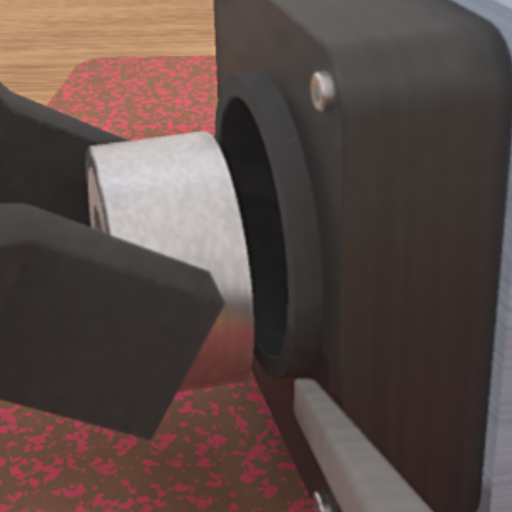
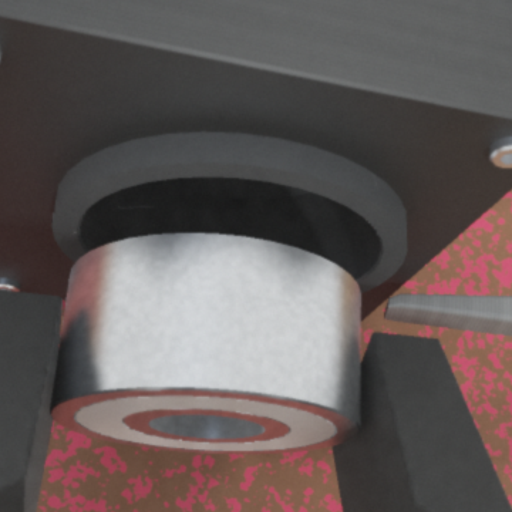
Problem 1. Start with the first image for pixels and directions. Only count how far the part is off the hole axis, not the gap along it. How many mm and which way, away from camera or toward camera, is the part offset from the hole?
3.1 mm away from the camera.

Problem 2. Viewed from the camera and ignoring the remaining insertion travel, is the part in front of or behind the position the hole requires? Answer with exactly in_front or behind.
behind

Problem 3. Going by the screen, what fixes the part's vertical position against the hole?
Bring it higher

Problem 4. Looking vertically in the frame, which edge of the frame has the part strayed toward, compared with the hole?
The bottom edge

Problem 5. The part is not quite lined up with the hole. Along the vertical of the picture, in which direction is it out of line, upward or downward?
Downward
